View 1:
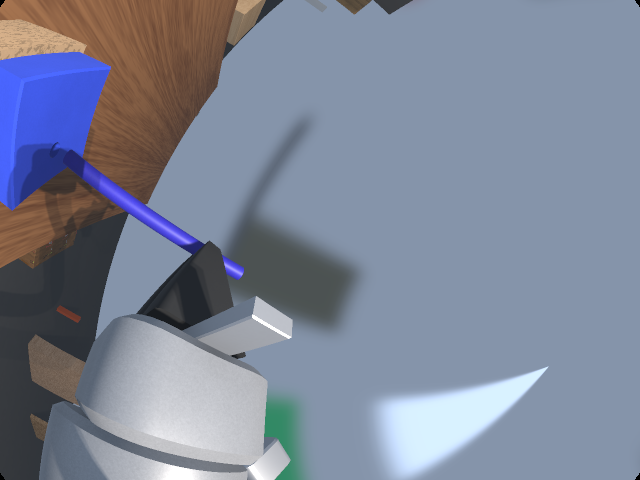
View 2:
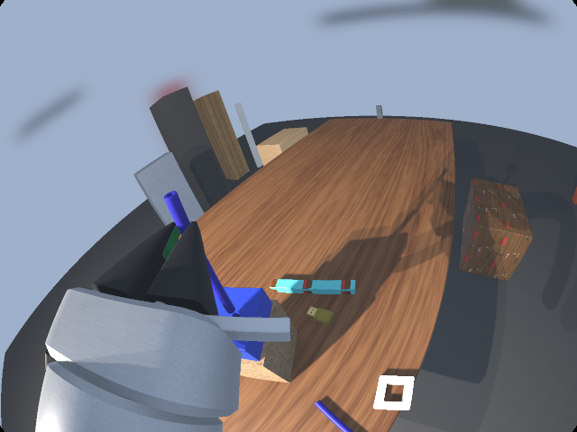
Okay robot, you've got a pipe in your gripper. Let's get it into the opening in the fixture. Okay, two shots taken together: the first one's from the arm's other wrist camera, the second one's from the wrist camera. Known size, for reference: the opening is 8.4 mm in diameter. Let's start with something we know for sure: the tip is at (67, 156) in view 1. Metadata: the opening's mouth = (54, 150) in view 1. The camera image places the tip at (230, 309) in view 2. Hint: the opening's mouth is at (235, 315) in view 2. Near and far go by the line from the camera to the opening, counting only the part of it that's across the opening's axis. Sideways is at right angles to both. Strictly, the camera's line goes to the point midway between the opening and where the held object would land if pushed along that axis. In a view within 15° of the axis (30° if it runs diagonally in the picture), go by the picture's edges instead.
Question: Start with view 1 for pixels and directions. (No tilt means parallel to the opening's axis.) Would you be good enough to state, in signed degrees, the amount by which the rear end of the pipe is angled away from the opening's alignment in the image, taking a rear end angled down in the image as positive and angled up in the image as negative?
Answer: +6.3°
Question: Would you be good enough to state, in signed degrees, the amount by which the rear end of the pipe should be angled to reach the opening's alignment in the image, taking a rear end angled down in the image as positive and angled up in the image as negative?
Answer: -6.3°
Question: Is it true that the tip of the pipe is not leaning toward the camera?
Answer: No
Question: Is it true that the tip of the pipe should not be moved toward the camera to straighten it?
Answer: Yes
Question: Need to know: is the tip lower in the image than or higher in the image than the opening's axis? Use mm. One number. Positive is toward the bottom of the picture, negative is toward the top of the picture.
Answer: -0.6
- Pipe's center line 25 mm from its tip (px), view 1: (100, 182)
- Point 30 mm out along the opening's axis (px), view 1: (93, 173)
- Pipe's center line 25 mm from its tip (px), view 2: (221, 294)
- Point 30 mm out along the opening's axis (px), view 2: (219, 298)
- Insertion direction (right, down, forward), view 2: [0.27, 0.77, 0.58]
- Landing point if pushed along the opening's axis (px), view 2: (235, 315)
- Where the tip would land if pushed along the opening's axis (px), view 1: (55, 149)
